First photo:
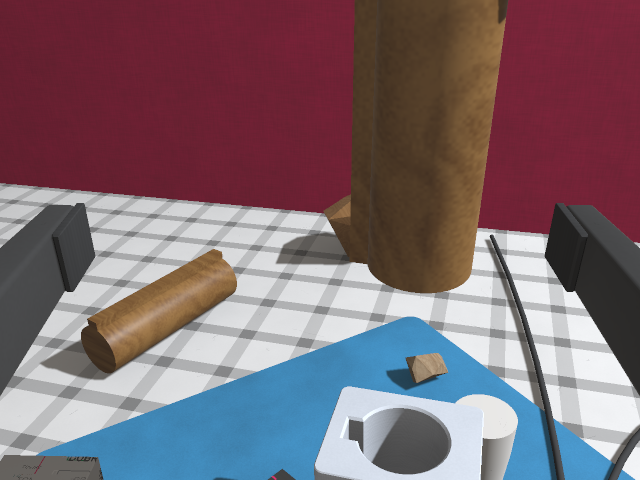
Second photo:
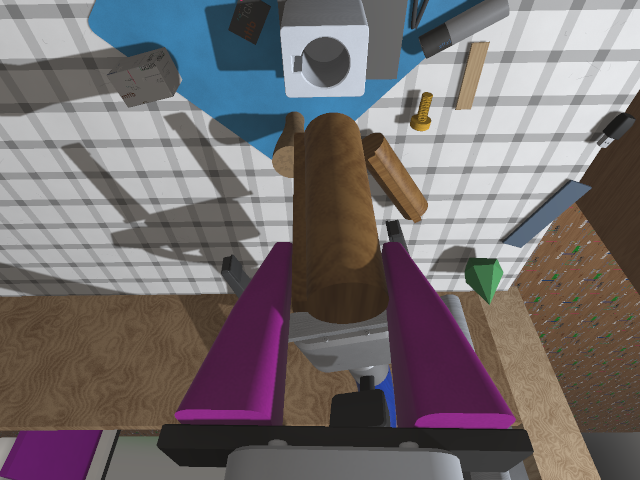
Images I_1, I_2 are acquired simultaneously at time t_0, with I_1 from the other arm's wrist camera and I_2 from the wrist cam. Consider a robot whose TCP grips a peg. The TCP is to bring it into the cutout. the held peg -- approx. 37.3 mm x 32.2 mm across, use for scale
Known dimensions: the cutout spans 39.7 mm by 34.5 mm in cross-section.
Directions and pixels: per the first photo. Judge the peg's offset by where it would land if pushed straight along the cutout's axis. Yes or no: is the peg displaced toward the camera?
Yes
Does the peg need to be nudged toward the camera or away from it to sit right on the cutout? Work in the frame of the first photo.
Away from it
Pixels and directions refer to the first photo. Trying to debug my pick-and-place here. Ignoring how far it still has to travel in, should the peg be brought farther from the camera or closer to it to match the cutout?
Farther
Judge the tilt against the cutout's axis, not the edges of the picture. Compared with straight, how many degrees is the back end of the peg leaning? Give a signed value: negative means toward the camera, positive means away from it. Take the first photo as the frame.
-3°
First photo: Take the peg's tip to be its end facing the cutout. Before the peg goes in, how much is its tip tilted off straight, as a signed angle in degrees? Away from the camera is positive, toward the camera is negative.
+3°
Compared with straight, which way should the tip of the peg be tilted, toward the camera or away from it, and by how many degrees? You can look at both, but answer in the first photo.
Toward the camera, 3°
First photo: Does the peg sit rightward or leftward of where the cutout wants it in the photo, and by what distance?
Rightward, 2.3 mm
